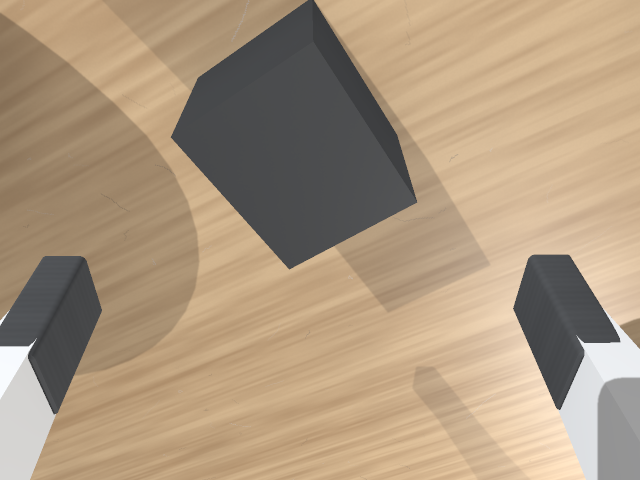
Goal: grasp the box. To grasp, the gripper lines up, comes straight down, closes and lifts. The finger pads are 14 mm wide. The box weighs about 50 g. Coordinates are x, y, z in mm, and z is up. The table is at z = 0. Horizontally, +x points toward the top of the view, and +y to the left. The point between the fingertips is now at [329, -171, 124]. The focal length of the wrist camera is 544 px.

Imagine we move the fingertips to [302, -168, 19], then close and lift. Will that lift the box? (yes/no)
yes

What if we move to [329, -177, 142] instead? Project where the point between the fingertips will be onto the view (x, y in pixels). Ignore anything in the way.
[338, 345]
